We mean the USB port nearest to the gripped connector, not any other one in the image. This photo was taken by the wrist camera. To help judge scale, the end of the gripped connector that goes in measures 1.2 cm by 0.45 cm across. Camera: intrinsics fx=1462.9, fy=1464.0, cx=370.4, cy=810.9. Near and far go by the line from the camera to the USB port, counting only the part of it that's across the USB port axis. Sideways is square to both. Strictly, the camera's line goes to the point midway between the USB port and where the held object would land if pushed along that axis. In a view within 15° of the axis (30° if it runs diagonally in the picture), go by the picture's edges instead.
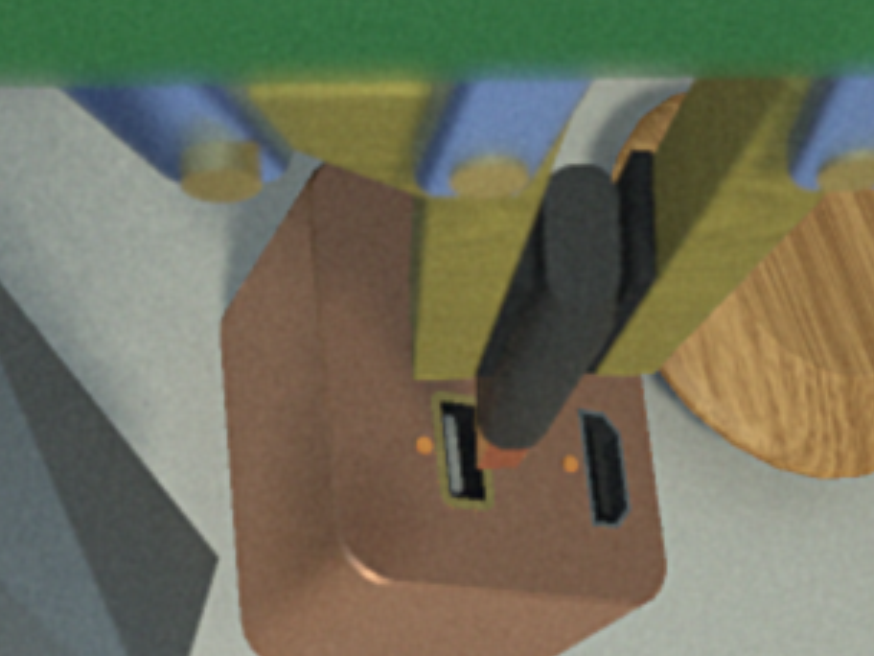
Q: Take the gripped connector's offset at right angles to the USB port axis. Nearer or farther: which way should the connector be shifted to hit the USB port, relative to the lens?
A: Farther
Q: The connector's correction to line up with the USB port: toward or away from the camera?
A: Away
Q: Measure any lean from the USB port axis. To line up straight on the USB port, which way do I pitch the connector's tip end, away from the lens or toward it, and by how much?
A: Toward the lens, 25.6°
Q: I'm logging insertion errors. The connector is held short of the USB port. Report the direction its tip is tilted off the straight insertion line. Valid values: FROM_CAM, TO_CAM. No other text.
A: FROM_CAM
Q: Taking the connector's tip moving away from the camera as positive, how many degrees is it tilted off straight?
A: 25.6°
